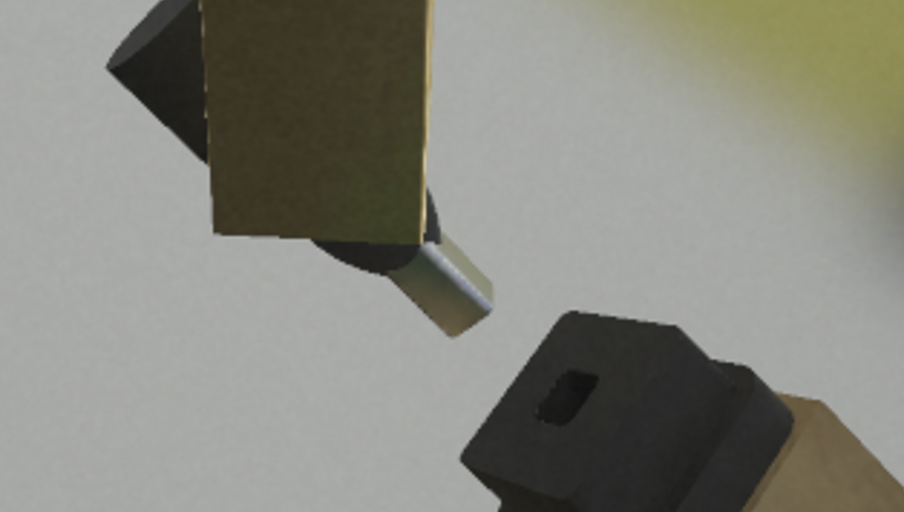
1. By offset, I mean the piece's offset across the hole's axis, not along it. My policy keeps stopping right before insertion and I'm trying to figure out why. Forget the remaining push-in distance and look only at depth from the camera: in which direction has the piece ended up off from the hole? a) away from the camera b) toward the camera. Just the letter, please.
b
